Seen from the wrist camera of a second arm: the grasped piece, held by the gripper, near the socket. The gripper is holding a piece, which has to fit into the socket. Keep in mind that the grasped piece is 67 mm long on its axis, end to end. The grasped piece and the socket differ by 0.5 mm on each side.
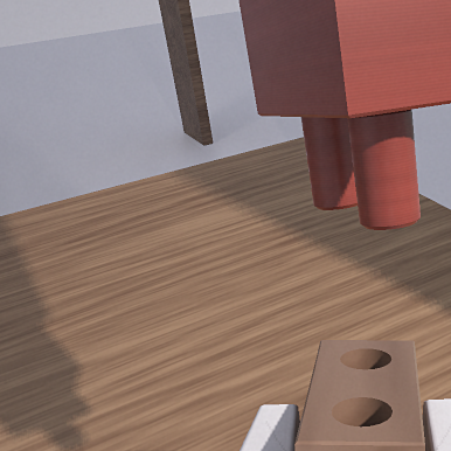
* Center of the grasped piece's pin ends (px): (362, 213)
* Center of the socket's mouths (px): (364, 382)
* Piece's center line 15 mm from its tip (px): (351, 112)
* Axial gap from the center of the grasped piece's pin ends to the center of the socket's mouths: 30 mm
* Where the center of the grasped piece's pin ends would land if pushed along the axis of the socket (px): (364, 382)
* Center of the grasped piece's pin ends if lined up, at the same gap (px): (362, 213)

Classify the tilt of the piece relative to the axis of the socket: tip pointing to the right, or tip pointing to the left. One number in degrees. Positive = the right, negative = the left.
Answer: 6

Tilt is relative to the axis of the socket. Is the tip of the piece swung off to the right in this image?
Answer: Yes.

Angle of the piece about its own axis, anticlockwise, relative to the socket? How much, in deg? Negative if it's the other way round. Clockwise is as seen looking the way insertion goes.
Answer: 25
